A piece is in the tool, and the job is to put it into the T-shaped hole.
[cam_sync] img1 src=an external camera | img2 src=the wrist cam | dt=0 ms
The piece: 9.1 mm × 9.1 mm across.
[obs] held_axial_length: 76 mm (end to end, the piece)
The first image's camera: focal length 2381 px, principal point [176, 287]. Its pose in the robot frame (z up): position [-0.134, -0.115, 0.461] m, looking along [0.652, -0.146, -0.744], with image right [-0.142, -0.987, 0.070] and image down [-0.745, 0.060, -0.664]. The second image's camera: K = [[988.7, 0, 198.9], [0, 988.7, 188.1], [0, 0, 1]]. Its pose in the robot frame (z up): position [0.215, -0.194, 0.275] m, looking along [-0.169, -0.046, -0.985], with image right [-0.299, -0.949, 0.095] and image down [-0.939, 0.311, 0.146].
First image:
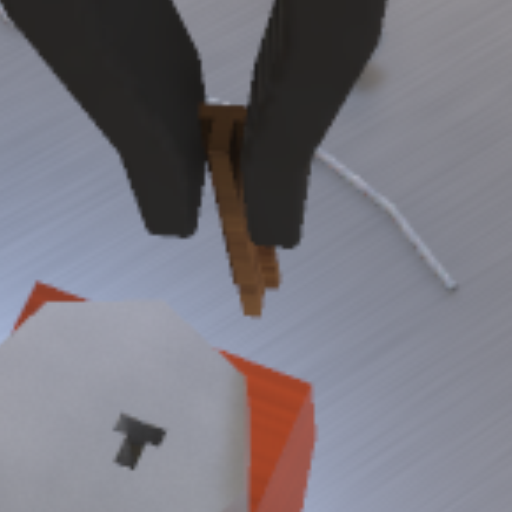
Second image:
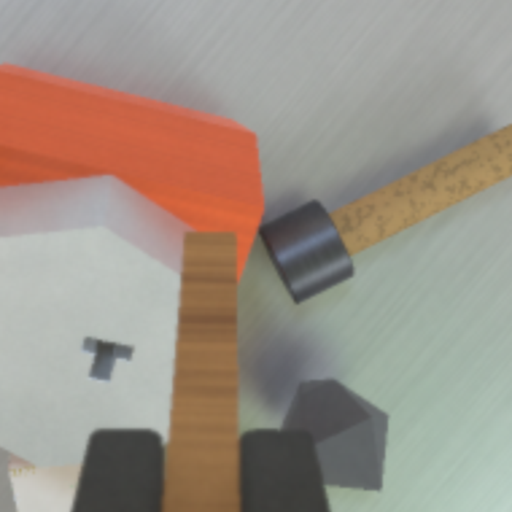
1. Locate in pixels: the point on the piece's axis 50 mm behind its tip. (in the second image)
[203, 457]

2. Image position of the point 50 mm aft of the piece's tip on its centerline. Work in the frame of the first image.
[234, 191]

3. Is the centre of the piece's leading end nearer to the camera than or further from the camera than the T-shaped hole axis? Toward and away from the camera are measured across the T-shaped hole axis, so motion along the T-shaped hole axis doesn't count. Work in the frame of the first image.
further

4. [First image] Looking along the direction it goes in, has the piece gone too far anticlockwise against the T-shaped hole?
Yes

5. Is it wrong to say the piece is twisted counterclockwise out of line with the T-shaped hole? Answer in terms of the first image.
No

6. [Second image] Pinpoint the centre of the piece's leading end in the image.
[210, 253]

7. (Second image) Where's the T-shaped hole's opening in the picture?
[104, 361]

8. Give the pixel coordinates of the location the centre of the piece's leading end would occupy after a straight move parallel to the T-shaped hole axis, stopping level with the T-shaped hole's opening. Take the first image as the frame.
[257, 311]

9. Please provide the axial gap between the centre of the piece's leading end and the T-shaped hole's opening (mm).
8.6 mm

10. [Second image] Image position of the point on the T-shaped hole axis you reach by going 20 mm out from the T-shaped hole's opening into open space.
[94, 431]

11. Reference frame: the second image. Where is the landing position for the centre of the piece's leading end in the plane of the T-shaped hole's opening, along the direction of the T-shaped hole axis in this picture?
[209, 228]

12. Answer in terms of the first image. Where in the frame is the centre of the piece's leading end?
[255, 296]

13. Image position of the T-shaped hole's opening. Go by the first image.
[133, 443]

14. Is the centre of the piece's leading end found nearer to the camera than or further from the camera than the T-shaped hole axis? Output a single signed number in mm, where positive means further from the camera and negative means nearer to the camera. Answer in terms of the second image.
-32.8
